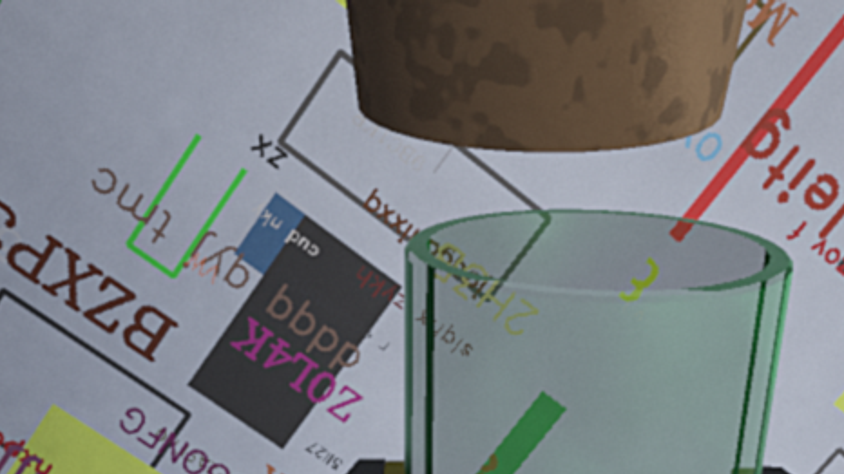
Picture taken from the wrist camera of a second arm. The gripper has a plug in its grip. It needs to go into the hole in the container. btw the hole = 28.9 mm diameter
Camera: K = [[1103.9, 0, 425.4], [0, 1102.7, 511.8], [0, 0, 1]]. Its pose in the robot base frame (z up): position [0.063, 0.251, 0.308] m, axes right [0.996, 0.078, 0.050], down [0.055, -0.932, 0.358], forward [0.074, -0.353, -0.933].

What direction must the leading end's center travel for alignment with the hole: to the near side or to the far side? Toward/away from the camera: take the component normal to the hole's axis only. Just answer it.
Far side

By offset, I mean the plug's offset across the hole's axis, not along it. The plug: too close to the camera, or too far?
Too close

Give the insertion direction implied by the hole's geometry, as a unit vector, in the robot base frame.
[0.07, -0.99, -0.09]

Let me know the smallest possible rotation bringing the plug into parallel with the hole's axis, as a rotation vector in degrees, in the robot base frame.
[-7, 0, -1]

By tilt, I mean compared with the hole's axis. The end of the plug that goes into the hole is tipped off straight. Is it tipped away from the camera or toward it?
away

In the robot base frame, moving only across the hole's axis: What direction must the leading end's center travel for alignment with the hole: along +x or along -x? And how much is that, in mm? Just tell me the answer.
+x, 7 mm

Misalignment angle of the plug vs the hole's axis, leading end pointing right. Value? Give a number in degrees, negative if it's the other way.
0
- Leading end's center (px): [538, 102]
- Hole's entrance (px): [595, 246]
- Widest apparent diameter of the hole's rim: 341 px
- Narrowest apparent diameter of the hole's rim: 77 px
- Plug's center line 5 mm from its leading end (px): [542, 24]
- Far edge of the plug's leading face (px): [545, 63]
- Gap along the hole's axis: 13 mm
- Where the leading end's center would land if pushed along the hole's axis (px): [528, 287]
